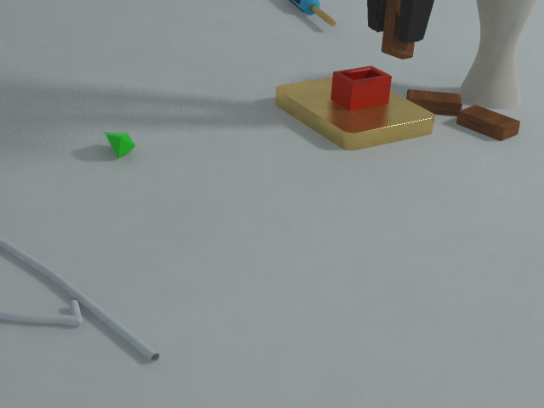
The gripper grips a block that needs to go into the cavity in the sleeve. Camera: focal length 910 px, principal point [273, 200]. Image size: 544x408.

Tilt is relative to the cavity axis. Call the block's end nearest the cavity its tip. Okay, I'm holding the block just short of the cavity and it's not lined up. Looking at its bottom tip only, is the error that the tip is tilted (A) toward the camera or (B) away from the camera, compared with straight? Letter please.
A

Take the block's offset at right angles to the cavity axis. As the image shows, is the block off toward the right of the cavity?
Yes

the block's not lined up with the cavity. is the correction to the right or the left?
to the left

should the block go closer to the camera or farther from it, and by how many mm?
farther from the camera, 7.3 mm

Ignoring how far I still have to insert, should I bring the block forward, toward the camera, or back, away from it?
I should bring it back.

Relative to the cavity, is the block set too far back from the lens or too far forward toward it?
Too far forward toward the lens, 7.3 mm.
